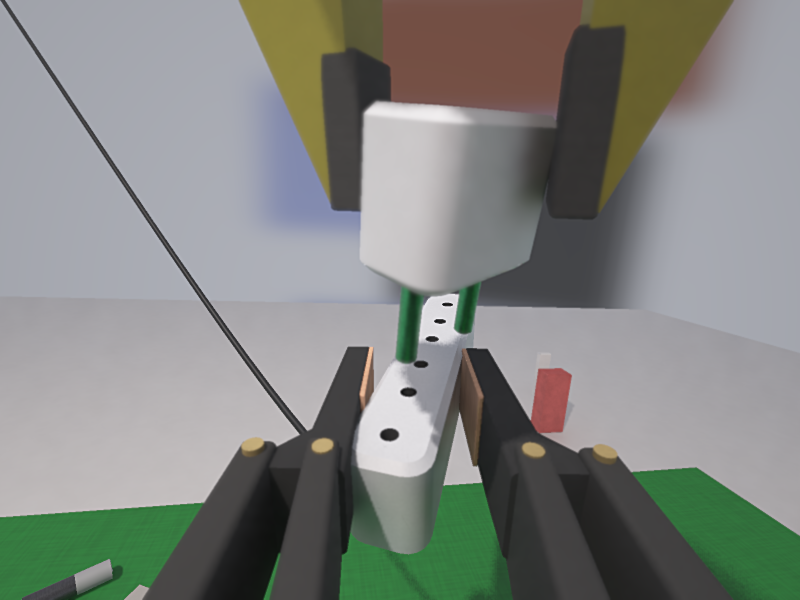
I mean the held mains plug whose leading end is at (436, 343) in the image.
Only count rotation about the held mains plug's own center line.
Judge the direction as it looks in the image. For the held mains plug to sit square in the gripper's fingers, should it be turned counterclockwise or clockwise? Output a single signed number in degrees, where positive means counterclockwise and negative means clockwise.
28.7

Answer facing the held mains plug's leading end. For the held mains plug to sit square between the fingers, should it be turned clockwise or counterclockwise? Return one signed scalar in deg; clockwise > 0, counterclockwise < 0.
28.7

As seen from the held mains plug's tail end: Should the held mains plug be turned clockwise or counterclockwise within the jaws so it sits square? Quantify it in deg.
counterclockwise, 28.7°
